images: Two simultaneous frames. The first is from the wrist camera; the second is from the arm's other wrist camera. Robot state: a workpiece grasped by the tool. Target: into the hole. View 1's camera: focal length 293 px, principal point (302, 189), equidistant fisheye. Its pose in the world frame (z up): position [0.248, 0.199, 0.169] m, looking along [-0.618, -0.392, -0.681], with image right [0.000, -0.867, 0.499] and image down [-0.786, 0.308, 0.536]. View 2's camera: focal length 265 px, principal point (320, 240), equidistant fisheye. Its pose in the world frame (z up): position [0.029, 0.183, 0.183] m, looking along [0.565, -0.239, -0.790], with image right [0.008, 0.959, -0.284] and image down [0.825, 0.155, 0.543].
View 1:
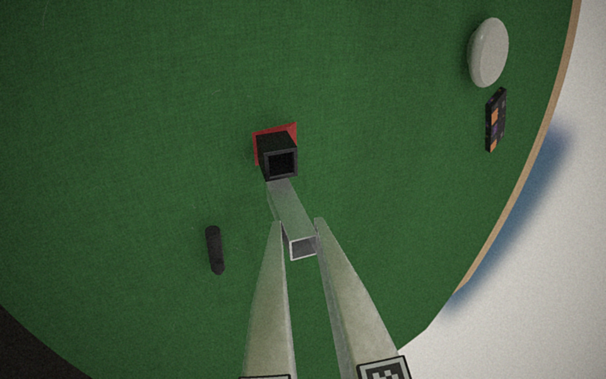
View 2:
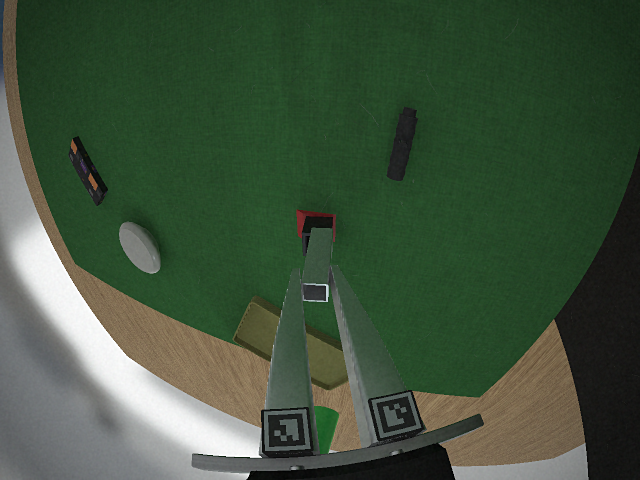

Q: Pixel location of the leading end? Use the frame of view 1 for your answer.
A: (277, 189)
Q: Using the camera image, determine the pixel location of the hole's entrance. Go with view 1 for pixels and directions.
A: (281, 165)
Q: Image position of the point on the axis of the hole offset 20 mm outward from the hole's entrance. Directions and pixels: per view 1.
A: (290, 183)
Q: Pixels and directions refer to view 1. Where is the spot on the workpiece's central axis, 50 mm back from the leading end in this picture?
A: (302, 243)
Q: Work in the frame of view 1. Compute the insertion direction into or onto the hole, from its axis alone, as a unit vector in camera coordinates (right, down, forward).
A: [-0.32, -0.59, 0.75]
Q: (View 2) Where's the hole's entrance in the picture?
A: (316, 245)
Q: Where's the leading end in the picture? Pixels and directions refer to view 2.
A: (322, 236)
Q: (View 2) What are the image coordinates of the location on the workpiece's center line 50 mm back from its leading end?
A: (315, 288)
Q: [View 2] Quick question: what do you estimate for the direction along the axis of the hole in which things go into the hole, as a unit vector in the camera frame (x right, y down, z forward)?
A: [0.09, -0.56, 0.82]
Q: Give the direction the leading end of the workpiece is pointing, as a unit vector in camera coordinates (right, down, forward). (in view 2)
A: [0.09, -0.60, 0.80]
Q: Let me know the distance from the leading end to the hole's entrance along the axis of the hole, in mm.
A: 7 mm
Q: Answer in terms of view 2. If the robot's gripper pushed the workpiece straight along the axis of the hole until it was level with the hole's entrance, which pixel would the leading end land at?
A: (323, 231)
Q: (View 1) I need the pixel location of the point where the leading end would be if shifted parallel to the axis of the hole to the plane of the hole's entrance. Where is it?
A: (274, 183)
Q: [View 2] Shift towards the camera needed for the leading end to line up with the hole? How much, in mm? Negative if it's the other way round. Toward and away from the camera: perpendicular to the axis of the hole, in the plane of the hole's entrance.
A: -14
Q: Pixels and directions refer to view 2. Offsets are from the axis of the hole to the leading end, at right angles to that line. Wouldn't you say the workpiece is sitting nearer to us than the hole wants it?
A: Yes
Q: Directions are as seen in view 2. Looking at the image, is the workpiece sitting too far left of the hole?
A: No
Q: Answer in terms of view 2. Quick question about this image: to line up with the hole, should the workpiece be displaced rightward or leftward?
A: It should be displaced leftward.
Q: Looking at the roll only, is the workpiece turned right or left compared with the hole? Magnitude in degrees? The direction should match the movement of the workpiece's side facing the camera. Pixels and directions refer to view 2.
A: Left, 0.3°
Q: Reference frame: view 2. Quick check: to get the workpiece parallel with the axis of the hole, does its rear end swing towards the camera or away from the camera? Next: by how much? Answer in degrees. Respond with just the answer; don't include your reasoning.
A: Towards, 2.3°
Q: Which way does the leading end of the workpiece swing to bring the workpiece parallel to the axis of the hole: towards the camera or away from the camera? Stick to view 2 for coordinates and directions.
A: Away
